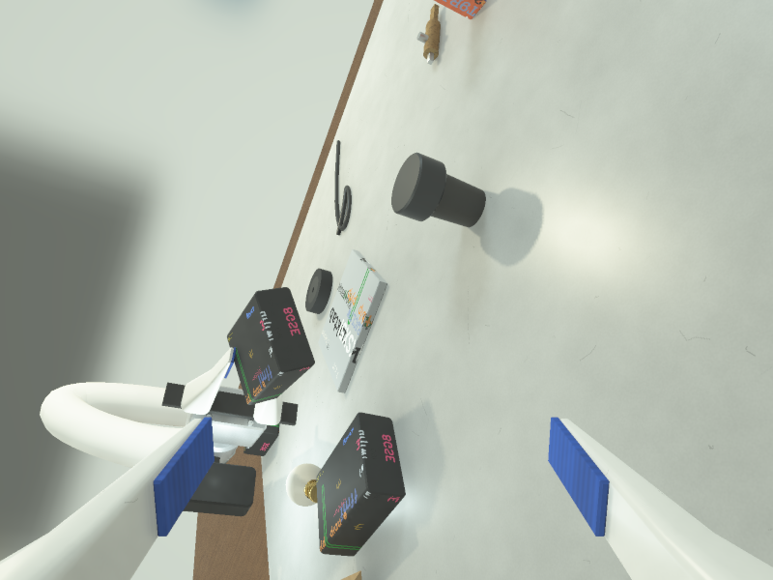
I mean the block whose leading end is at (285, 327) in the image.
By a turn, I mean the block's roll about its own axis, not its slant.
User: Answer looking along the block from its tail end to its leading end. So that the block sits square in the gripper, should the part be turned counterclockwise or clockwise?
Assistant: counterclockwise
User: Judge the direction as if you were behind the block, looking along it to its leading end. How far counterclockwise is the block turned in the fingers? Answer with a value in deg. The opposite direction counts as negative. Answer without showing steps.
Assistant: -25.8
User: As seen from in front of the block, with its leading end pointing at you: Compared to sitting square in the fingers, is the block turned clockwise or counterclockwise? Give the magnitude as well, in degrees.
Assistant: 25.8° counterclockwise
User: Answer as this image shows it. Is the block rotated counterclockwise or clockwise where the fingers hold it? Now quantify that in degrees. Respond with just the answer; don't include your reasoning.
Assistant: 25.8° counterclockwise
